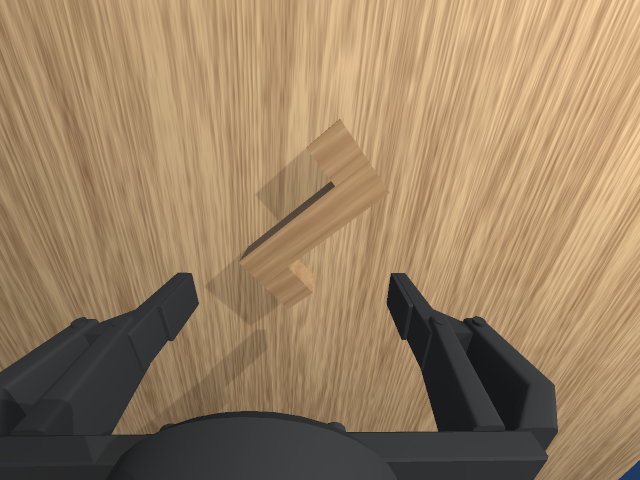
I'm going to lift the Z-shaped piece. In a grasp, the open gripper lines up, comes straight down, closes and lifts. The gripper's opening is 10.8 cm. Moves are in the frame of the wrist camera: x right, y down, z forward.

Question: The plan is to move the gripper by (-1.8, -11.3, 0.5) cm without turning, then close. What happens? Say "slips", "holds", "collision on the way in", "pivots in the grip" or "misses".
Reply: misses

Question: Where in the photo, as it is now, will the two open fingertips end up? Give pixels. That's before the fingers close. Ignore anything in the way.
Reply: (170, 91) and (355, 94)

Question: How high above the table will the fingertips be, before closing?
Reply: 1.3 cm
